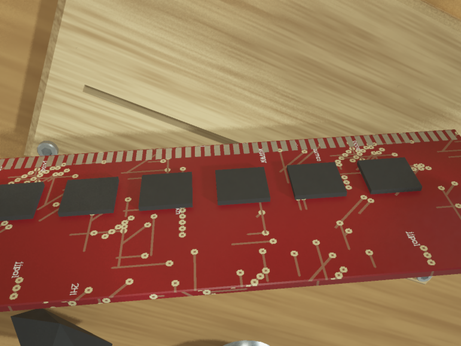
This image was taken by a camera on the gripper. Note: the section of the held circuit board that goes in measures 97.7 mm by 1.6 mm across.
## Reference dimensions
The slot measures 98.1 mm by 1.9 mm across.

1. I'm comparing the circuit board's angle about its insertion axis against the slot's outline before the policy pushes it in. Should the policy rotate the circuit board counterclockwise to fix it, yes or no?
No.
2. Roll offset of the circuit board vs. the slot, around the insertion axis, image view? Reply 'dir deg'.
ccw 26
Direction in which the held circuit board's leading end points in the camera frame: [-0.09, -0.64, 0.77]
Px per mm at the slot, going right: 4.0
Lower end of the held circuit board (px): (230, 146)
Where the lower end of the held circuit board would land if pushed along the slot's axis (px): (229, 118)
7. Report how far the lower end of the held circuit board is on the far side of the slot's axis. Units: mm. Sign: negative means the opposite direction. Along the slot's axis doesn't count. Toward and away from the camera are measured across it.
-13.5
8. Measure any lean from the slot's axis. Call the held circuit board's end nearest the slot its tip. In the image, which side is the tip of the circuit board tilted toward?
Left
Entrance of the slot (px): (278, 160)
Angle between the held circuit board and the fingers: 8°
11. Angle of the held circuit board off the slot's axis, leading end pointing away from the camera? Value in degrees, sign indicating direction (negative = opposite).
-5
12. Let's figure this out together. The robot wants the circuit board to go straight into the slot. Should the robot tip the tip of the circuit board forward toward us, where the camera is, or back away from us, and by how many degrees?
Back away from us, 5 degrees.
